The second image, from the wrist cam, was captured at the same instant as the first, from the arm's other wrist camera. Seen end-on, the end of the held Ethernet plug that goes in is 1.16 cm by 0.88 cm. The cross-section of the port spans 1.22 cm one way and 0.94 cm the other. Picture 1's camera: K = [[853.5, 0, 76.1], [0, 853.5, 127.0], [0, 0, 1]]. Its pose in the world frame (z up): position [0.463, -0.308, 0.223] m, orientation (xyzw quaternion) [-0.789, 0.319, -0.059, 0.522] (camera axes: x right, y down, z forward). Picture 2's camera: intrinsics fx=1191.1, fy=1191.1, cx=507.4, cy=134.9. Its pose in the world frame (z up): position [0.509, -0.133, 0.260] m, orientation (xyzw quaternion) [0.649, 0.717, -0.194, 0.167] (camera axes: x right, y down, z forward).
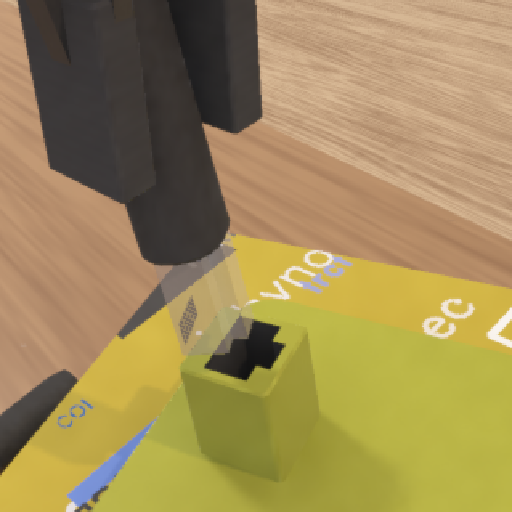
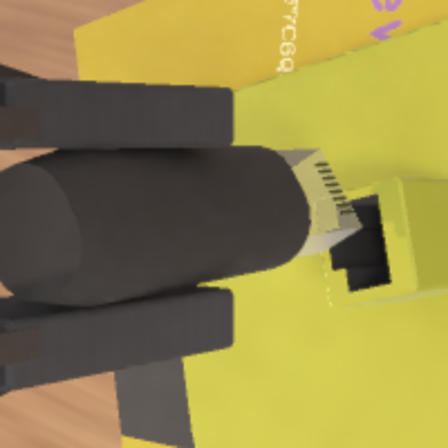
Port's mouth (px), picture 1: (242, 347)
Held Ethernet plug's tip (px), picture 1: (214, 331)
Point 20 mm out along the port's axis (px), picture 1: (221, 242)
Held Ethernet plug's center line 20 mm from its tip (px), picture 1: (176, 208)
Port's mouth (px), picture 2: (363, 243)
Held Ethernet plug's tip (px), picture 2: (322, 200)
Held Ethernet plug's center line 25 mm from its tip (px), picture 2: (214, 212)
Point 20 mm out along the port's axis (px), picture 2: (263, 246)
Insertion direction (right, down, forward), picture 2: [0.49, 0.06, 0.87]
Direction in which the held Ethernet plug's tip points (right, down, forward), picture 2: [0.33, 0.00, 0.94]
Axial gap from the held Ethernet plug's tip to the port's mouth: 8.0 mm
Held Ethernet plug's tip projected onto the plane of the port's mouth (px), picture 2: (359, 201)
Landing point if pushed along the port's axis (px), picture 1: (223, 371)
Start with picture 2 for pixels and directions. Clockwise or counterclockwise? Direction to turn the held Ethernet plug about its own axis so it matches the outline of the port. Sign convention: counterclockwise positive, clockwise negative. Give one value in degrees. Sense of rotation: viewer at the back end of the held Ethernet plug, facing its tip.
-18
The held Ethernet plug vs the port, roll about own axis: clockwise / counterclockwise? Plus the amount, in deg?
18° counterclockwise
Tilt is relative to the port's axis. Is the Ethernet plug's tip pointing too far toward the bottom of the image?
No
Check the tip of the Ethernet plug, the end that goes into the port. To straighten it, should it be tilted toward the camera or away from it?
Toward the camera
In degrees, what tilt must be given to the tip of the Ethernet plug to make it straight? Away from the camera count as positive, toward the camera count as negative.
-10°
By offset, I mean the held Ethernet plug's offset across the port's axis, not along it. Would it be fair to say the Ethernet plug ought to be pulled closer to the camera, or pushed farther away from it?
pulled
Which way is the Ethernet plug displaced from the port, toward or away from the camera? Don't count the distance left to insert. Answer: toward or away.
away
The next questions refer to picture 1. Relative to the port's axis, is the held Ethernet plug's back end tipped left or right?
Left
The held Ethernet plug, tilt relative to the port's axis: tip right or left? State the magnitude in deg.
4° right
